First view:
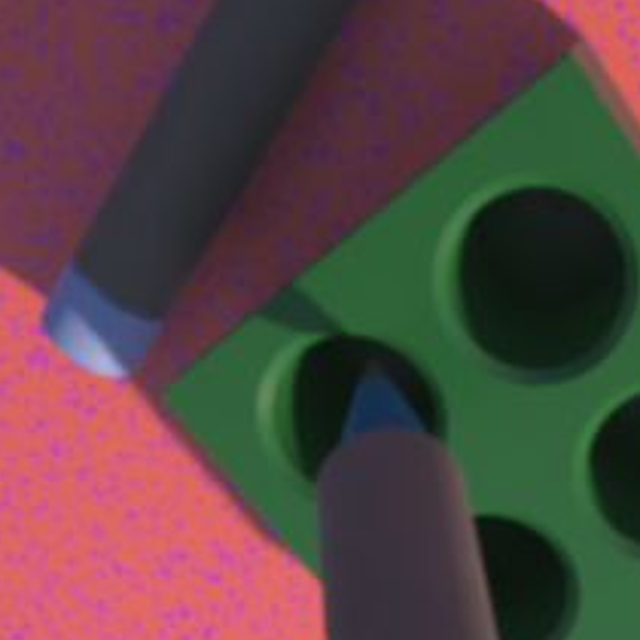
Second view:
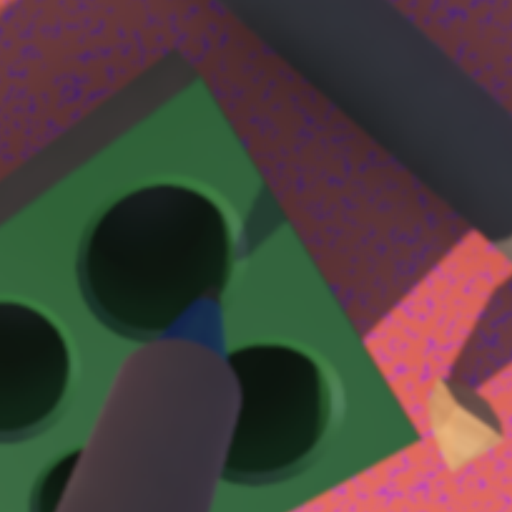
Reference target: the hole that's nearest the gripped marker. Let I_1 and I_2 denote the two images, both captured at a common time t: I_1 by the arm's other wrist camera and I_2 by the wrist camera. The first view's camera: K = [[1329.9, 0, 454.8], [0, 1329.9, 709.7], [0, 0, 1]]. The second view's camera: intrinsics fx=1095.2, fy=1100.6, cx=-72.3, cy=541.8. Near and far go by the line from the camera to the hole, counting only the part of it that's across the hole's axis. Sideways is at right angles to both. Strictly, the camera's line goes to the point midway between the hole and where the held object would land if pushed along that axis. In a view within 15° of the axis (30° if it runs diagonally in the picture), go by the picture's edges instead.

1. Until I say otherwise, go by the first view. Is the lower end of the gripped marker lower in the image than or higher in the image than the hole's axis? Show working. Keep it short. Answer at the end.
Leading end at (373,365), hole at (351,422)
Gap along the axis ≈ 2.3 mm
Pushed straight in, it lands at (375,361)
Its miss has a component of 61.6 px toward the top of the picture
Scale that way ≈ 7.1 px/mm
Offset = 61.6 / 7.1 = 8.7 mm
Final answer: higher
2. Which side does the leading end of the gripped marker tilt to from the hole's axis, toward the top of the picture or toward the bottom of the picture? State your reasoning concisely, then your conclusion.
Leading end at (373,365)
50 mm back along its center line: (403,589)
If it were straight, that would be at (291,487)
The difference has a component of 107.3 px toward the bottom of the picture
At about 8.82 px/mm, that's 107.3 / 8.82 = 12.2 mm
Its back end leans asin(12.2 / 50) = 14° that way, so its leading end points toward the top of the picture
Final answer: up
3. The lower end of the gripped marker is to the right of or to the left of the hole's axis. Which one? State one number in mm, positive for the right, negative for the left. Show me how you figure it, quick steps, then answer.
Leading end at (373,365), hole at (351,422)
Gap along the axis ≈ 2.3 mm
Pushed straight in, it lands at (375,361)
Its miss has a component of 26.1 px to the right
Scale that way ≈ 7.06 px/mm
Offset = 26.1 / 7.06 = 3.7 mm
Final answer: 3.7
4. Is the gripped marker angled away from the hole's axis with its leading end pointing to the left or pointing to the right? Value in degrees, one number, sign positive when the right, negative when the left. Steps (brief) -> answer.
Leading end at (373,365)
50 mm back along its center line: (403,589)
If it were straight, that would be at (291,487)
The difference has a component of 102.6 px to the right
At about 9.26 px/mm, that's 102.6 / 9.26 = 11.1 mm
Its back end leans asin(11.1 / 50) = 13° that way, so its leading end points to the left
Final answer: -13
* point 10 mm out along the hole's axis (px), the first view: (338,443)
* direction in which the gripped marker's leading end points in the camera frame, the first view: [-0.11, -0.68, 0.73]
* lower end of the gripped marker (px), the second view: (213,290)
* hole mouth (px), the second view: (160,262)
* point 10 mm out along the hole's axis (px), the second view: (165,279)
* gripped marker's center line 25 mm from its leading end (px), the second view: (184,372)
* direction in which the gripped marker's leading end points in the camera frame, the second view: [0.35, -0.63, 0.69]
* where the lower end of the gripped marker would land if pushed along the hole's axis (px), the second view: (212,286)
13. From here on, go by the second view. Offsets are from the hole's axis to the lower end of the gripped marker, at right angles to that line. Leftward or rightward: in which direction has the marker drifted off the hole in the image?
Rightward
